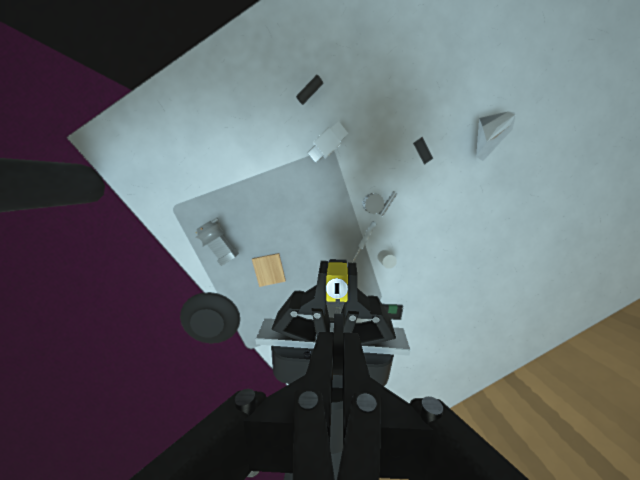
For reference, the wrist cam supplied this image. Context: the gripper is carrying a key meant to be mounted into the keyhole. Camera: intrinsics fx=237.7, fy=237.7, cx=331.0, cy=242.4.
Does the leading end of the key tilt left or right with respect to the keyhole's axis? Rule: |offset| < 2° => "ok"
ok

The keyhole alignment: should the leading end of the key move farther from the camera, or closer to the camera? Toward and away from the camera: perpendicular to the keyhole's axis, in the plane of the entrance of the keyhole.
farther
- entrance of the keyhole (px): [337, 288]
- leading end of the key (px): [337, 300]
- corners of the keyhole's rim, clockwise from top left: [334, 283], [339, 283], [339, 294], [334, 294]
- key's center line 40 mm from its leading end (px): [338, 358]
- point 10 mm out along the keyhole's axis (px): [336, 296]
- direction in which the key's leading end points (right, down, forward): [0.02, -0.28, 0.96]
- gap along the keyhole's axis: 17 mm
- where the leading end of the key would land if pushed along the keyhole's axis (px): [338, 286]
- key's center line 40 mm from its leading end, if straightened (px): [335, 354]
